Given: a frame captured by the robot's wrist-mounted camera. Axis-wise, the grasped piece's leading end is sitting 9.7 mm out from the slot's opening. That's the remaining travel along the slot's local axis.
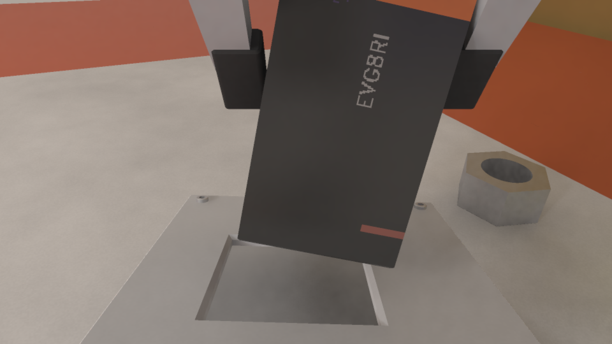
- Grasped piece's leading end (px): x=314, y=222
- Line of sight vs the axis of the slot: 59°
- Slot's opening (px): x=294, y=271
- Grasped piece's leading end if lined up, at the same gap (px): x=295, y=234
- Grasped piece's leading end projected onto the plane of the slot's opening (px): x=313, y=257
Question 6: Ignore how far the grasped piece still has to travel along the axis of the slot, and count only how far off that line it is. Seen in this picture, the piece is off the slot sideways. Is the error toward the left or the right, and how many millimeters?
Toward the right, 4 mm
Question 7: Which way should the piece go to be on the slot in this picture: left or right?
left
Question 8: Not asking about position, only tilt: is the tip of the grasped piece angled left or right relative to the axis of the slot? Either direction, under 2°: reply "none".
Left
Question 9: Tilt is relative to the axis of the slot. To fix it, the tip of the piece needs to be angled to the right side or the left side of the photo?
It needs to be angled to the right side.
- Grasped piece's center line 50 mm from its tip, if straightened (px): x=324, y=3
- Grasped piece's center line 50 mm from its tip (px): x=364, y=8
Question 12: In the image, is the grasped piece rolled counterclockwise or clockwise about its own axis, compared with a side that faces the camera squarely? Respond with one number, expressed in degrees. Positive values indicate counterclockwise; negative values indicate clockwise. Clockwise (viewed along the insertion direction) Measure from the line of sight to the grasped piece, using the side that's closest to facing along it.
7
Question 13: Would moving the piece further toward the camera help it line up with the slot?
Yes
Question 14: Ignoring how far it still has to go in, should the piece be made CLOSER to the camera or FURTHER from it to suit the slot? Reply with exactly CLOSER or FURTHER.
CLOSER
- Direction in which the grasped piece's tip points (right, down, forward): [-0.20, 0.93, 0.30]
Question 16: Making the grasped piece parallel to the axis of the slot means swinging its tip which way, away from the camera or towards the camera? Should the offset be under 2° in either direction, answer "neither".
neither
